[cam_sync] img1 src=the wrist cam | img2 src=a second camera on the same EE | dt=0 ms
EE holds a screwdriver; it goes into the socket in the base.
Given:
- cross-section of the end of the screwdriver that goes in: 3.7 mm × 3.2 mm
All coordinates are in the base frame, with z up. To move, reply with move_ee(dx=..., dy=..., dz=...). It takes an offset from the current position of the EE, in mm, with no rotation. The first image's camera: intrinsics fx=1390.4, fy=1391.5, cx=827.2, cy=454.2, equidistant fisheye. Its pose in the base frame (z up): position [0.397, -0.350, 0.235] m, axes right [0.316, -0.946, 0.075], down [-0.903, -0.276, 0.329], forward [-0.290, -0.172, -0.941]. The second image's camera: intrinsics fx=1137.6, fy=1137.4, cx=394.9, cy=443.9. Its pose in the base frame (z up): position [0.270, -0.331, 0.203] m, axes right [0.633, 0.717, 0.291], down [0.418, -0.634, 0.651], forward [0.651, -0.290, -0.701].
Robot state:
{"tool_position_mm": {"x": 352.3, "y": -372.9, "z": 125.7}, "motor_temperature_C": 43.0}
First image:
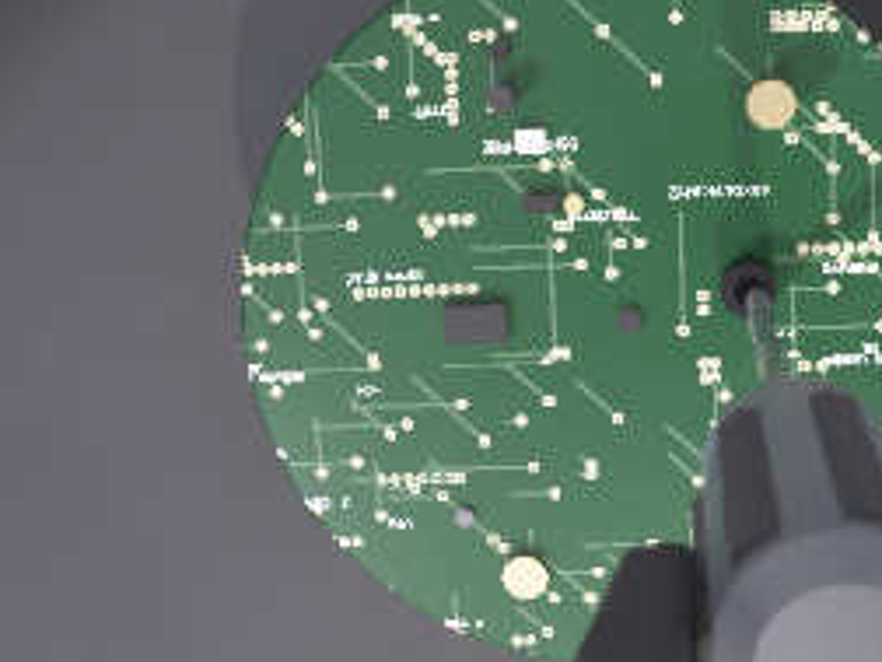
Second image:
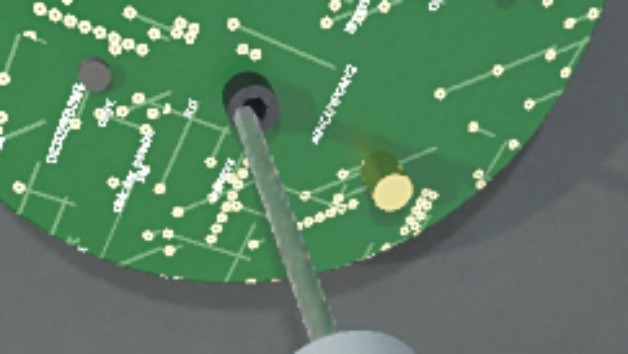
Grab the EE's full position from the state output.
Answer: {"x": 352.3, "y": -372.9, "z": 125.7}
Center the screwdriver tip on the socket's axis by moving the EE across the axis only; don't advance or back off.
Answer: move_ee(dx=0.8, dy=1.6, dz=0.0)
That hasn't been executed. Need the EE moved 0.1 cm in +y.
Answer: move_ee(dx=0.0, dy=1.0, dz=0.0)
